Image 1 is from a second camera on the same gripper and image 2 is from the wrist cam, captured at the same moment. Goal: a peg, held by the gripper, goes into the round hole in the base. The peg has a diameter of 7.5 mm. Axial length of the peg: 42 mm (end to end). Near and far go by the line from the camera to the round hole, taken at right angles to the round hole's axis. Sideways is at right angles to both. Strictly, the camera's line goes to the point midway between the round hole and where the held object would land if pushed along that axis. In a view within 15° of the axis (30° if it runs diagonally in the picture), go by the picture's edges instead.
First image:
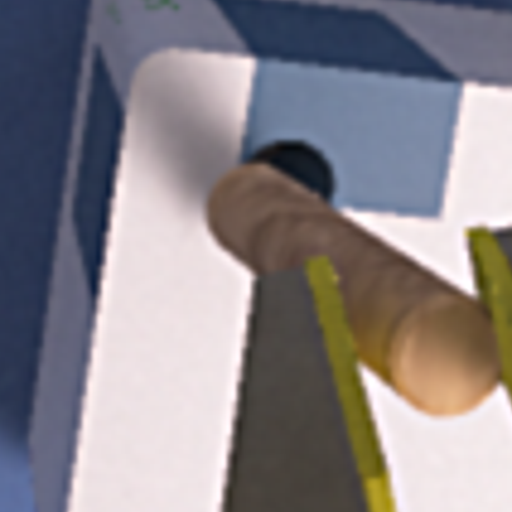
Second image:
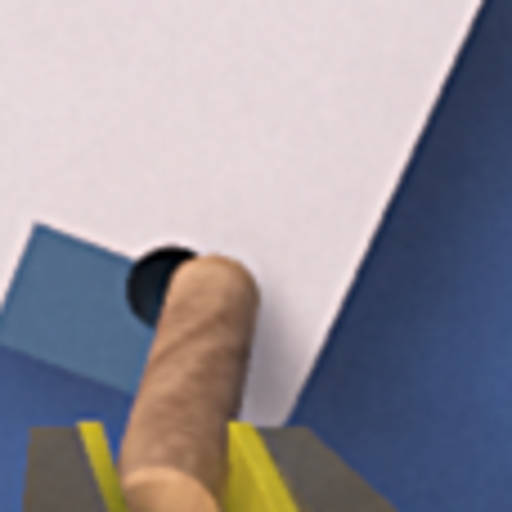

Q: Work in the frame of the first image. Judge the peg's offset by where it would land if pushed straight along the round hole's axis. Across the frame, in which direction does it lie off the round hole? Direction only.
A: left
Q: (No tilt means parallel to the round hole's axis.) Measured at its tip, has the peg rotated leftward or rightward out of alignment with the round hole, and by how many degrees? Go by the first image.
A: Leftward, 9°
